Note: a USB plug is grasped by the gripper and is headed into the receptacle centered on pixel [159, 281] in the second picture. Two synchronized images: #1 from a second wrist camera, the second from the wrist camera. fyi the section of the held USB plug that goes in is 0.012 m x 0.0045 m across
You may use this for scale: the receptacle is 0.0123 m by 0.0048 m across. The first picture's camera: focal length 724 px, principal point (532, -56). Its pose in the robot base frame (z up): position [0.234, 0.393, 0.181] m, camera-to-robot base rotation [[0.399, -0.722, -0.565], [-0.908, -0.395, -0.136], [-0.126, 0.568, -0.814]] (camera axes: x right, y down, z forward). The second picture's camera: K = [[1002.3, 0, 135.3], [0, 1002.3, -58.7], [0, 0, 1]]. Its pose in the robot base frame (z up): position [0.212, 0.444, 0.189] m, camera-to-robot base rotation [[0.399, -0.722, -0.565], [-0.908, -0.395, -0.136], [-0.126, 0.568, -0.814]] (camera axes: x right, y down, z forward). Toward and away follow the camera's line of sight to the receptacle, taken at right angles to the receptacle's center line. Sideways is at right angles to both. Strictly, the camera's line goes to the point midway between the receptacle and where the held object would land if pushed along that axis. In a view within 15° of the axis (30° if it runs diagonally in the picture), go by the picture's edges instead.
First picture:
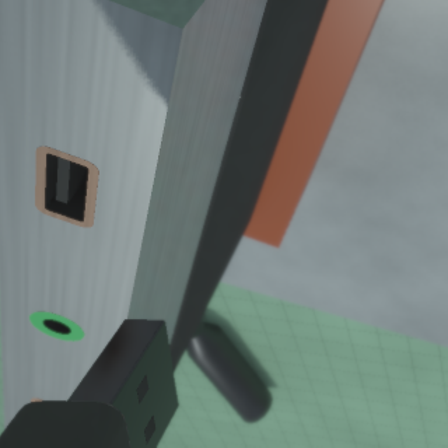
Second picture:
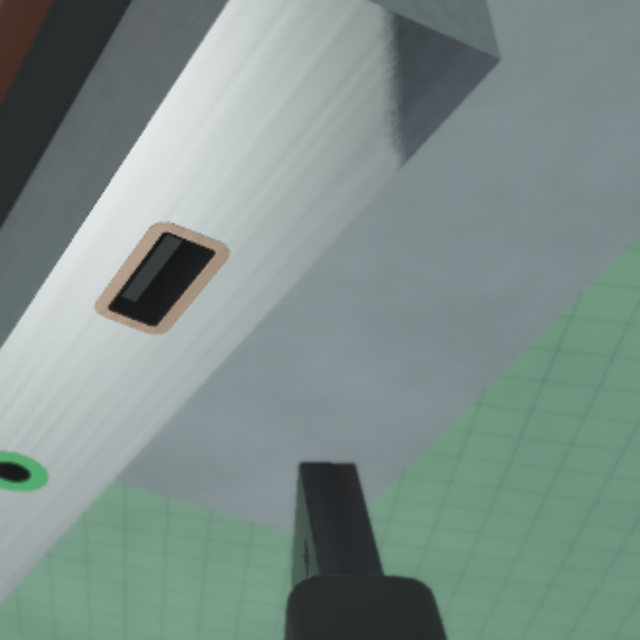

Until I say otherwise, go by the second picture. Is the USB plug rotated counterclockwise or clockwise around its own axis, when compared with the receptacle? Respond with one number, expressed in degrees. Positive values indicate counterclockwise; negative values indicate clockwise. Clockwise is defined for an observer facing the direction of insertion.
24.5
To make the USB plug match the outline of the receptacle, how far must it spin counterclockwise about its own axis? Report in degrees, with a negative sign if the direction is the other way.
-24.5
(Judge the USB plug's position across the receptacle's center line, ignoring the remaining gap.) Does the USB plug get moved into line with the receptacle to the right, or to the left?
left
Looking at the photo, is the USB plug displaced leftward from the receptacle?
No
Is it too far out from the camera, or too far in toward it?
Too far out from the camera, 11.8 mm.
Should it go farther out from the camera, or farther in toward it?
Farther in toward the camera, 11.8 mm.
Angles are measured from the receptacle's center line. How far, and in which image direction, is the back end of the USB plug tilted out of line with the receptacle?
6.8° to the right
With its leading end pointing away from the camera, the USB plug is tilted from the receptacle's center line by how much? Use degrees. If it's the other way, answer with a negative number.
18.5
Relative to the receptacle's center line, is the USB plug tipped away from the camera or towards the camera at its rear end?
Towards
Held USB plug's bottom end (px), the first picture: (153, 362)
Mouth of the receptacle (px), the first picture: (66, 188)
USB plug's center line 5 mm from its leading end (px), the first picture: (128, 403)
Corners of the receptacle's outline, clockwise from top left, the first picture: (46, 151), (89, 167), (84, 222), (44, 208)
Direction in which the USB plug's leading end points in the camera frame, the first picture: [0.01, -0.28, 0.96]
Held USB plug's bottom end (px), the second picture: (322, 521)
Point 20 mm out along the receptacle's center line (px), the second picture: (128, 530)
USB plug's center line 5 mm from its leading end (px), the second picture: (333, 577)
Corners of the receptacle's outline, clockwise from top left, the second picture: (164, 229), (217, 251), (155, 327), (105, 308)
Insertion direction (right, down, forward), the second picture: [0.13, -0.57, 0.81]
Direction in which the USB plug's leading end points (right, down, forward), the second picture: [0.01, -0.28, 0.96]
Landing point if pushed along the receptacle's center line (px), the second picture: (318, 378)
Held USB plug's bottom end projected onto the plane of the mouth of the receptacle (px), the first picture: (208, 258)
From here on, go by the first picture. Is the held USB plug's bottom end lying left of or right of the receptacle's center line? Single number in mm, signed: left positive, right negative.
-18.3
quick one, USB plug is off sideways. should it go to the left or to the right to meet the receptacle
to the left
